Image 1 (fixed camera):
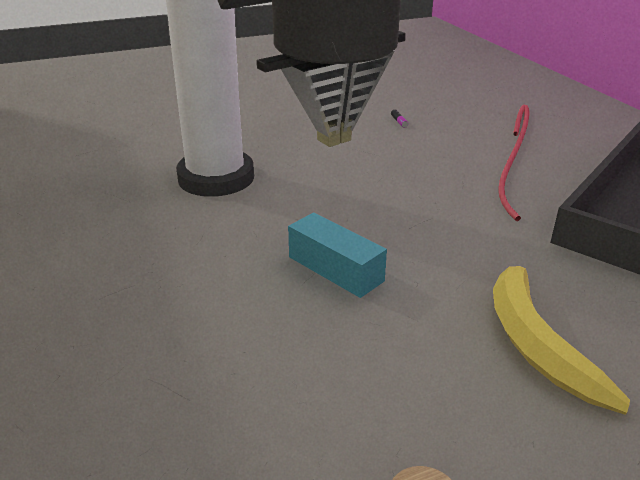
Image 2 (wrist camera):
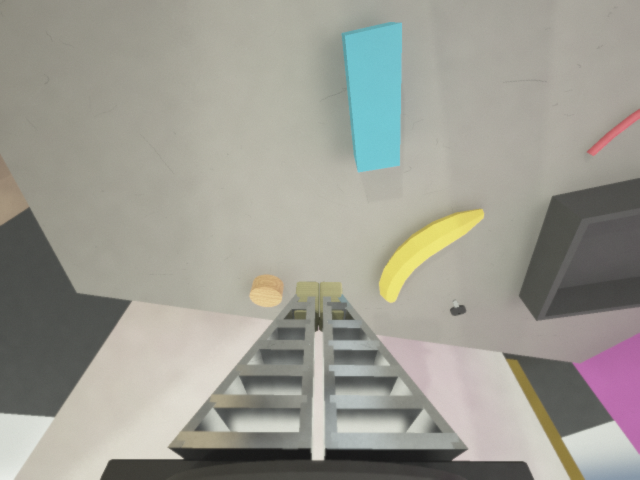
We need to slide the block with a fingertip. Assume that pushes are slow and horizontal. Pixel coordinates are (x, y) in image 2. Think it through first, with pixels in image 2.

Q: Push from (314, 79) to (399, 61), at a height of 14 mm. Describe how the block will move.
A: Center of mass: (372, 103)
Looking along the push, its line passes 23 mm left of the center of mass.
Pushing on the left turns it clockwise.
Answer: It slides, and turns clockwise by about 55° (seen from above).
